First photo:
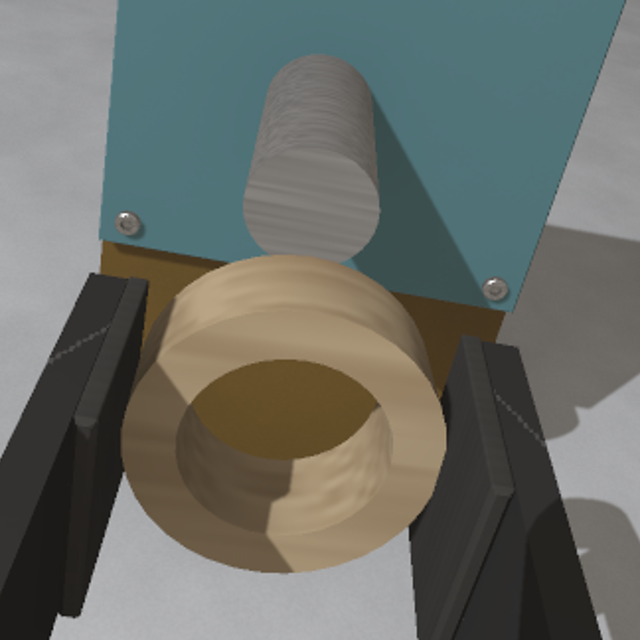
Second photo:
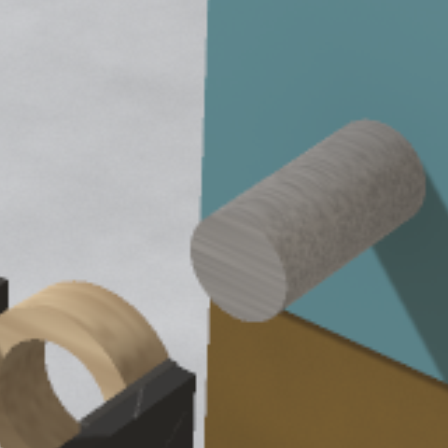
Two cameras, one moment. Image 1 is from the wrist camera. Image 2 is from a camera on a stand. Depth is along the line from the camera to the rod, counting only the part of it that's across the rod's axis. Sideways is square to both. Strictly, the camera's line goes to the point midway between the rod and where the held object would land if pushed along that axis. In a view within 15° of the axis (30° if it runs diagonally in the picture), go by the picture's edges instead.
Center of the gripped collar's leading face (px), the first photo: (284, 382)
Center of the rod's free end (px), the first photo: (311, 210)
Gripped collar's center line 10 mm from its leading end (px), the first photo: (284, 444)
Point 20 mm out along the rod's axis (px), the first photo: (305, 292)
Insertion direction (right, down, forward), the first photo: [0.04, -0.46, 0.89]
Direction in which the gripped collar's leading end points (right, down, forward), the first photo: [-0.03, -0.39, 0.92]
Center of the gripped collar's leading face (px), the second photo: (98, 374)
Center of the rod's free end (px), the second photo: (237, 268)
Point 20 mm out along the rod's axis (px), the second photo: (157, 323)
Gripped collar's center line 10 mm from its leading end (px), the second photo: (57, 400)
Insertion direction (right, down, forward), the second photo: [0.69, -0.42, 0.59]
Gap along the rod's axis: 32.7 mm
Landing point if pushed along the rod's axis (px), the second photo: (231, 282)
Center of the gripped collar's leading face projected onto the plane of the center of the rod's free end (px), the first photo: (299, 227)

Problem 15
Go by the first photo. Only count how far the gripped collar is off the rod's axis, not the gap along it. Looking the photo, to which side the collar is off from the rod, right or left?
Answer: Left

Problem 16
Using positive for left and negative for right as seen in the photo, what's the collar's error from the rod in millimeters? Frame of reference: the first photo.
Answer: +1.5 mm

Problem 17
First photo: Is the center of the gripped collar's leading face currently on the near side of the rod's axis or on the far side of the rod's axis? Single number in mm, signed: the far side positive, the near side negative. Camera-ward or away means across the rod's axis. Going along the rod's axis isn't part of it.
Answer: +3.0

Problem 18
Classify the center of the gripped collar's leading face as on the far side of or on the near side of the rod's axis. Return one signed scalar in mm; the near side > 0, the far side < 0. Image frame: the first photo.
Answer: -3.0

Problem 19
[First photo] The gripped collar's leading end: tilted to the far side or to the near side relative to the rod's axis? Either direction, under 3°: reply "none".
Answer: Far side

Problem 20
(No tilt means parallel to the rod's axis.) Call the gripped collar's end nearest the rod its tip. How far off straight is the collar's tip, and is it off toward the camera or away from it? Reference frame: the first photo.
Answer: 5°, away from the camera

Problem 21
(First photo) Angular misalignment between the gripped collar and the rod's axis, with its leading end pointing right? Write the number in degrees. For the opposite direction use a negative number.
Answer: -3
